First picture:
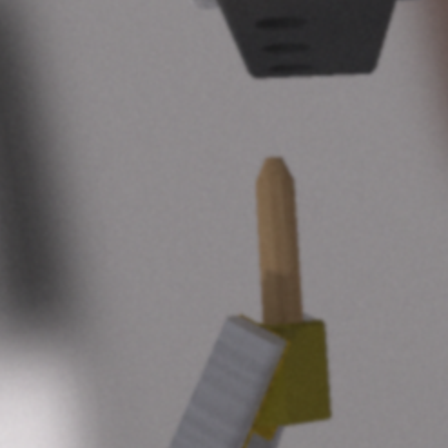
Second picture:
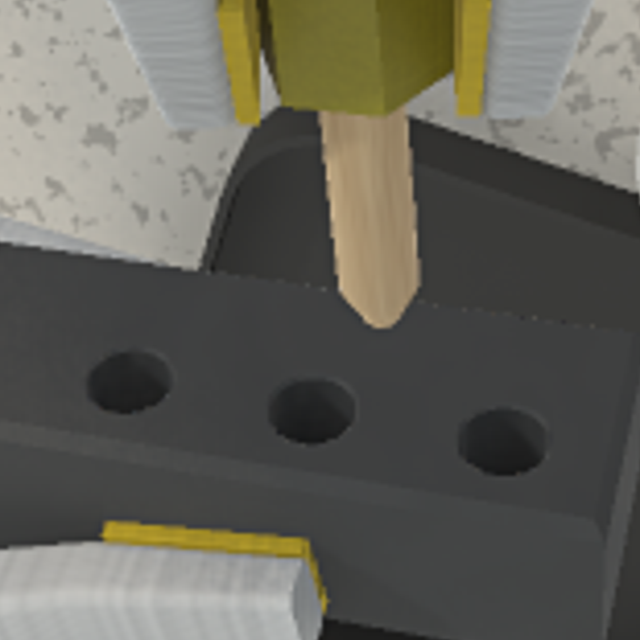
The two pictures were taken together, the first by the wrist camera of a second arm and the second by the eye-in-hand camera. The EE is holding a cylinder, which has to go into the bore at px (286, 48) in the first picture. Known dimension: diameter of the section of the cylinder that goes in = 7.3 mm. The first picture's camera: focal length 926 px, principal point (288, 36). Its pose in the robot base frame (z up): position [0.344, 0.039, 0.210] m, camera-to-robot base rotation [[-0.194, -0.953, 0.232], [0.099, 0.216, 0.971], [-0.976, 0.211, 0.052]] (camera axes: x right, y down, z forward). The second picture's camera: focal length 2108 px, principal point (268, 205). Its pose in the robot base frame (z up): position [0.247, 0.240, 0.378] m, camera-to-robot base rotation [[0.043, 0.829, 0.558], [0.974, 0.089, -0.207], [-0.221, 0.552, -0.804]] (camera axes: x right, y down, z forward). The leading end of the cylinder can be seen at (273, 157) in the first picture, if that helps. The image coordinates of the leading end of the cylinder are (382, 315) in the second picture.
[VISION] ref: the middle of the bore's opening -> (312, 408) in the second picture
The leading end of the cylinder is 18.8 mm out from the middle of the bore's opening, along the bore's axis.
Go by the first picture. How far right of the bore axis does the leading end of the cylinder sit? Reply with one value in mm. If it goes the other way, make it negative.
-3.1
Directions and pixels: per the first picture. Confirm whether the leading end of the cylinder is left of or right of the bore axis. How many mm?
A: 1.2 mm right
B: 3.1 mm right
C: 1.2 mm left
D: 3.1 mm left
D
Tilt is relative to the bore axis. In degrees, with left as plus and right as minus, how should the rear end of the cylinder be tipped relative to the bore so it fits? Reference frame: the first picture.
+1.5°
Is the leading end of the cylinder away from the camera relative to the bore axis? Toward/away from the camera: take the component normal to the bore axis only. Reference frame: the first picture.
Yes
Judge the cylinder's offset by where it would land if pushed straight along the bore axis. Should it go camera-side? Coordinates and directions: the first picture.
Yes.
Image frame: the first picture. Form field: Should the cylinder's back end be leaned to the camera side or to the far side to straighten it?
The back end should be leaned 1.9° to the far side.
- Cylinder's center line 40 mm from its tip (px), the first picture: (286, 385)
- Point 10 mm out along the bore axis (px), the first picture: (288, 103)
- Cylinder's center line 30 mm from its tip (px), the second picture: (358, 55)
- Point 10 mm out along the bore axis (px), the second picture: (305, 340)
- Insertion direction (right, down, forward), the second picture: [0.08, 0.73, 0.68]
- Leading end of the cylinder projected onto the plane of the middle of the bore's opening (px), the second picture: (390, 448)
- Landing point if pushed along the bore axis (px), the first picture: (270, 59)
